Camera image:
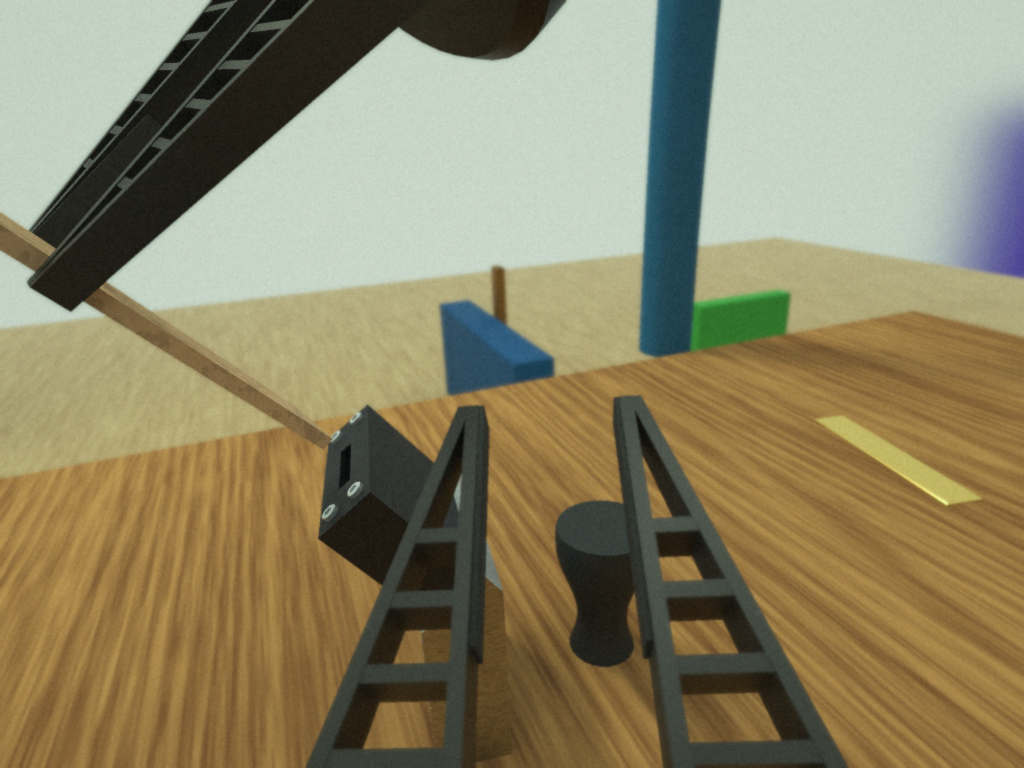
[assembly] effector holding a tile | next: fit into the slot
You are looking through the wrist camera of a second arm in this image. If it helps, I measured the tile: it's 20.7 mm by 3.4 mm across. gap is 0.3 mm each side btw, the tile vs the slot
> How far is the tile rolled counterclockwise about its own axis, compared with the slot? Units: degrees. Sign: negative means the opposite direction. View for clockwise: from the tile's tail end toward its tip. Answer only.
+18

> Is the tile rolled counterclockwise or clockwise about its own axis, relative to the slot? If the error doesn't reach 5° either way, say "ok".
Counterclockwise

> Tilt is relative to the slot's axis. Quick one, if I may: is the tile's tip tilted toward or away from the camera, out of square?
Away

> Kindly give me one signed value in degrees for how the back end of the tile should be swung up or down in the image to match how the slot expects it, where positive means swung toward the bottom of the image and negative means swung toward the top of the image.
-6°

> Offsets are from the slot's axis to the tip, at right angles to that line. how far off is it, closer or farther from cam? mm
closer, 3.2 mm

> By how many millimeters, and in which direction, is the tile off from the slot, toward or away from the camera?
3.2 mm toward the camera
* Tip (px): (310, 427)
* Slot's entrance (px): (344, 465)
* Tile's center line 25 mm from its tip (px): (230, 377)
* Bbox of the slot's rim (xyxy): [338, 442, 350, 490]
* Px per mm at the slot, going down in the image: 3.9
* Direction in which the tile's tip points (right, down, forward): [0.48, 0.51, 0.71]
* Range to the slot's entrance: 17.3 cm
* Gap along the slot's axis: 14.4 mm
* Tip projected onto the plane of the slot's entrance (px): (352, 462)
